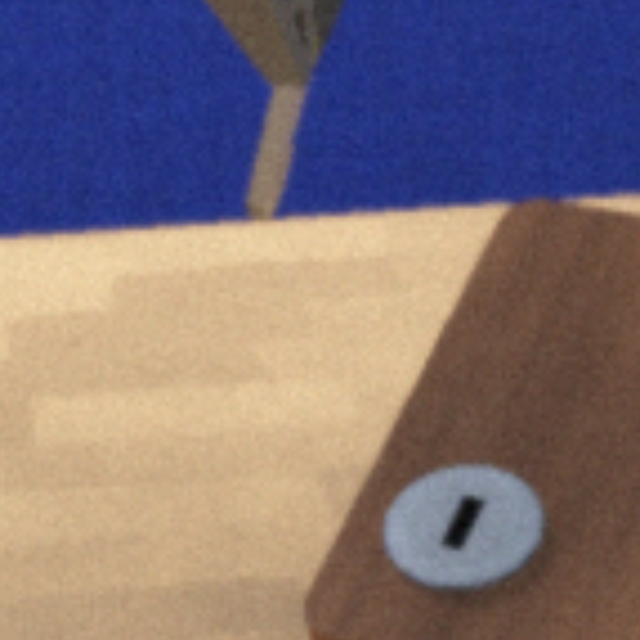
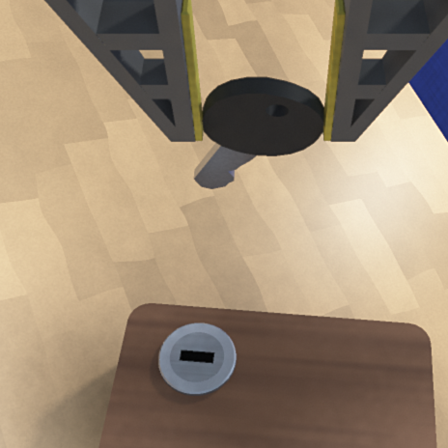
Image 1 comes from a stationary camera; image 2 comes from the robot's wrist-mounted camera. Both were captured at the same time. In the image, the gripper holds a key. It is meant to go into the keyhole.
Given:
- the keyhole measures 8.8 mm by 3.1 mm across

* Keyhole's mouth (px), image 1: (463, 522)
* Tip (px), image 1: (260, 217)
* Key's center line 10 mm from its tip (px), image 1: (278, 140)
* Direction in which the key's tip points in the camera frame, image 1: [-0.24, 0.90, 0.37]
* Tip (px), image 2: (207, 183)
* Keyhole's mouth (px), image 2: (197, 356)
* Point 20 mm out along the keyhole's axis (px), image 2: (190, 319)
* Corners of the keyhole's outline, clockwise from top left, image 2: (181, 349), (214, 352), (213, 363), (179, 360)
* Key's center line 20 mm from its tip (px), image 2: (240, 145)
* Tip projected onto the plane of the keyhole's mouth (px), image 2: (218, 286)
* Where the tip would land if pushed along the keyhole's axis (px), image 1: (314, 476)
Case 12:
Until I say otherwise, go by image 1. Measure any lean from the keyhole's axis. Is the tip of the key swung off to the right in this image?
No.
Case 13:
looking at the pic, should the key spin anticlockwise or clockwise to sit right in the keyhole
clockwise
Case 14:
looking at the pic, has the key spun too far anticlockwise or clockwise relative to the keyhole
anticlockwise
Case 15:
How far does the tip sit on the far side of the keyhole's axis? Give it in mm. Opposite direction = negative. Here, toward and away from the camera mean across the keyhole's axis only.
13
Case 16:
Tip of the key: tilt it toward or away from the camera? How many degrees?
Away, 17°
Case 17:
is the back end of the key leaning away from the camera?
yes
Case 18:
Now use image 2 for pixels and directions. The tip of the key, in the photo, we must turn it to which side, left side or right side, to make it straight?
right
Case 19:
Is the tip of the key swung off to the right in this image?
No.
